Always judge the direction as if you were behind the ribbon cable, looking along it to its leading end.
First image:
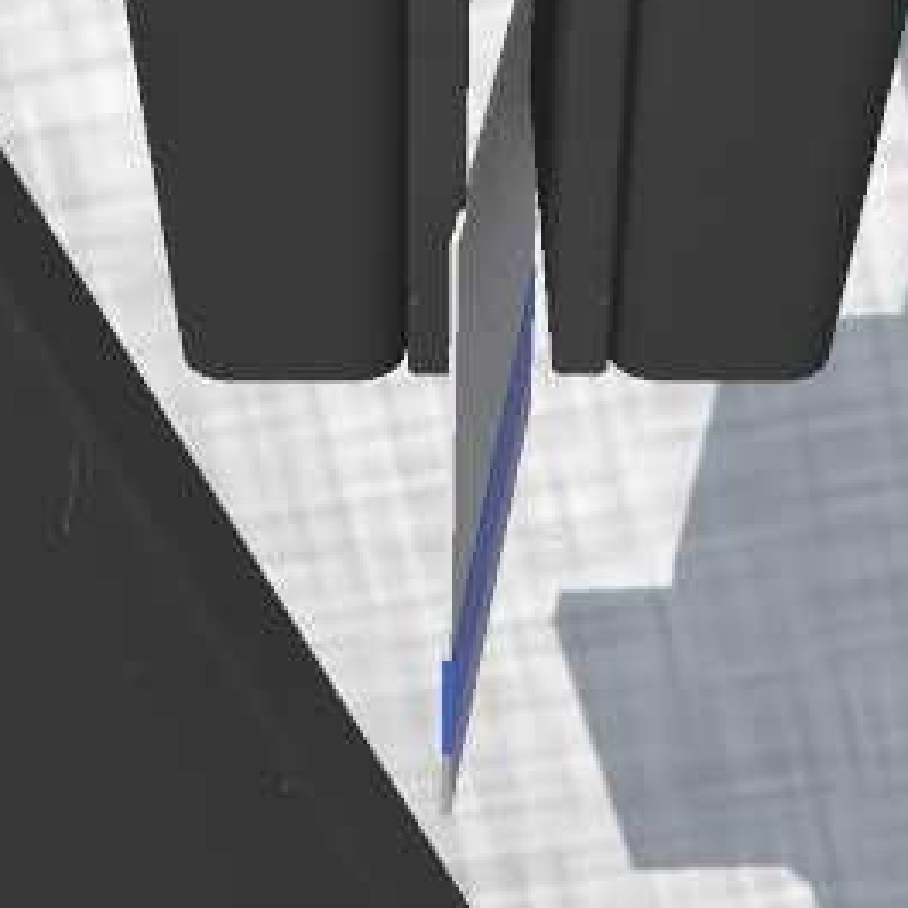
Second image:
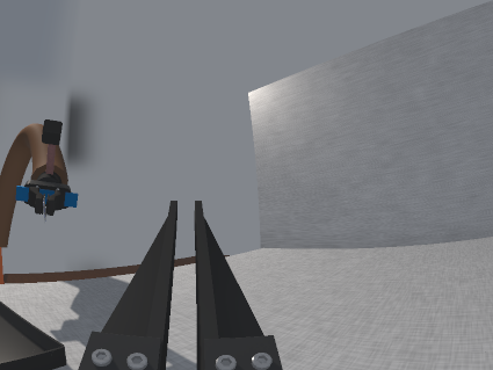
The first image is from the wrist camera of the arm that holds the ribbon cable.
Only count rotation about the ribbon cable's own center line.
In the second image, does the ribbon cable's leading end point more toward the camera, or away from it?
Toward
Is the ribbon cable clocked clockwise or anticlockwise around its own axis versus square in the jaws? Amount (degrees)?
Clockwise, 9.8 deg
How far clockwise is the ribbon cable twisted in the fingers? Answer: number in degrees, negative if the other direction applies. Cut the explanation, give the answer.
9.8
